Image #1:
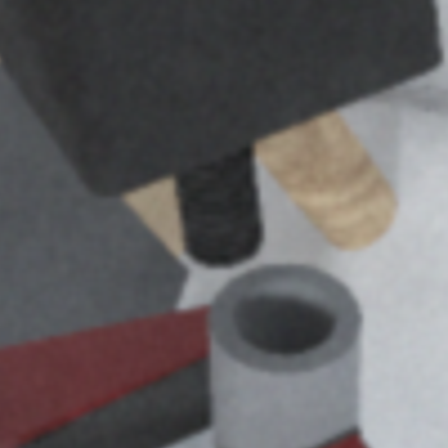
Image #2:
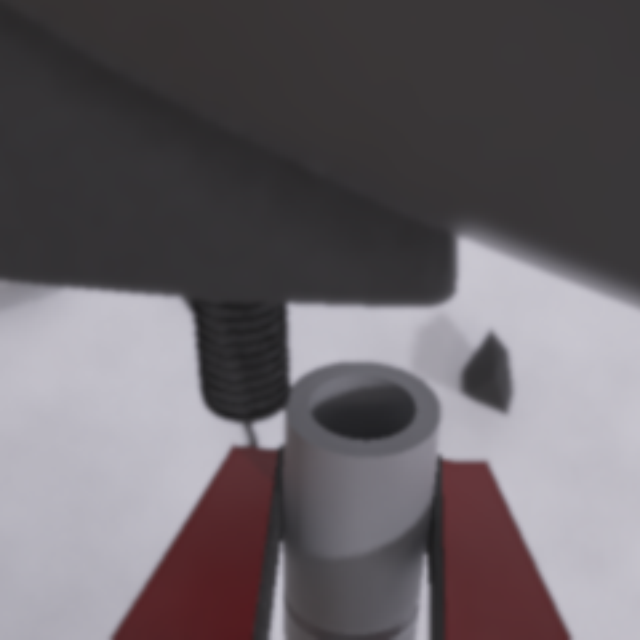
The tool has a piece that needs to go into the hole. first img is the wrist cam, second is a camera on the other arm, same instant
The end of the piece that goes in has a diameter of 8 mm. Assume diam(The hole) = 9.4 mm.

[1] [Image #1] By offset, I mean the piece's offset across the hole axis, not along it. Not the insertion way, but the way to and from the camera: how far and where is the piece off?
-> 9 mm too far from the camera
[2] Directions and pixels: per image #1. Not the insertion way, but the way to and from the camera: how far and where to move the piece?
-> 9 mm closer to the camera
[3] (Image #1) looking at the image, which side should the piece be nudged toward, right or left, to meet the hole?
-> right
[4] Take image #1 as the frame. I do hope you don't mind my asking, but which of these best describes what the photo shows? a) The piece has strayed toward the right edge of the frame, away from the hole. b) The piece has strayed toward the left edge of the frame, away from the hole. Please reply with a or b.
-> b
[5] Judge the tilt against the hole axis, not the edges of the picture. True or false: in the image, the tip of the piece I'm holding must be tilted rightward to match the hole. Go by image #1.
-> False
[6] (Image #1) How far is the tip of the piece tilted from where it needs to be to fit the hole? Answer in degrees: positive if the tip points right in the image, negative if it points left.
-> +4°
